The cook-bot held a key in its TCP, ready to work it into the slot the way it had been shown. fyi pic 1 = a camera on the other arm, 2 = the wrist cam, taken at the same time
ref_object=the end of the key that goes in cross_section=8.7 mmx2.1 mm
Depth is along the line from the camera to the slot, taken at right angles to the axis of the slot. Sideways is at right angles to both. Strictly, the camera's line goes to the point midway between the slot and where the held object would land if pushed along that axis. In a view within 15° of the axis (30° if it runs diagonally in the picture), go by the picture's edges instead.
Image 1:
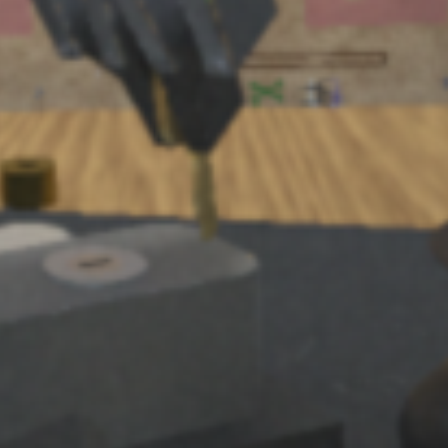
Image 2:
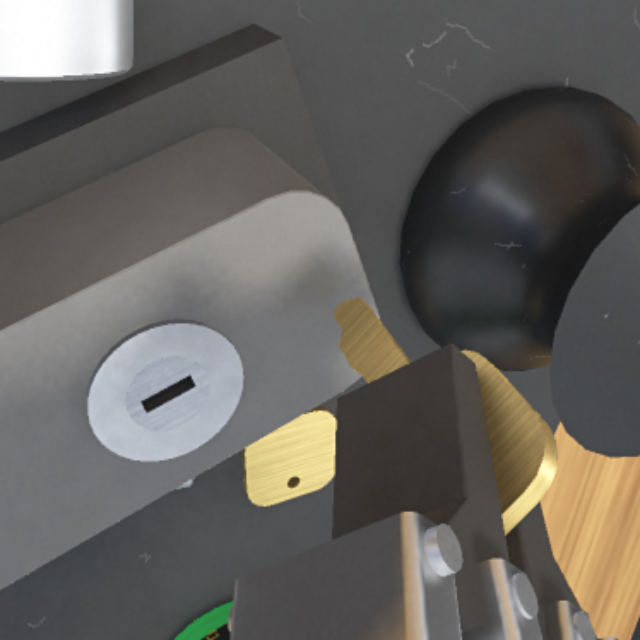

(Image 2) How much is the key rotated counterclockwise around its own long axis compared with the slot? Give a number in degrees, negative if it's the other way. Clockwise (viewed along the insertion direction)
25.3
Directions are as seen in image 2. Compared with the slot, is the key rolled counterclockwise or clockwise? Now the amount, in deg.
counterclockwise, 25.3°
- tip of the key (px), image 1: (207, 239)
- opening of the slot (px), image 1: (94, 263)
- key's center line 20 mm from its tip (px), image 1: (199, 171)
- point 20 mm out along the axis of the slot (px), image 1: (92, 192)
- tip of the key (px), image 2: (341, 309)
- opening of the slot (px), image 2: (168, 393)
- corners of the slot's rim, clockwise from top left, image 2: (140, 401), (190, 374), (196, 386), (146, 413)
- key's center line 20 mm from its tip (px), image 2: (381, 368)
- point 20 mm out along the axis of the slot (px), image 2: (200, 464)
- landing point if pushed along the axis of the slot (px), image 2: (338, 306)
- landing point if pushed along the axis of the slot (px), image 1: (207, 244)
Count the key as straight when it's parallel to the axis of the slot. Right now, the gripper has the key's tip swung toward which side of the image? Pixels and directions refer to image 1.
Right
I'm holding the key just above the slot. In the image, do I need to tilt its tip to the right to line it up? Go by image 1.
No
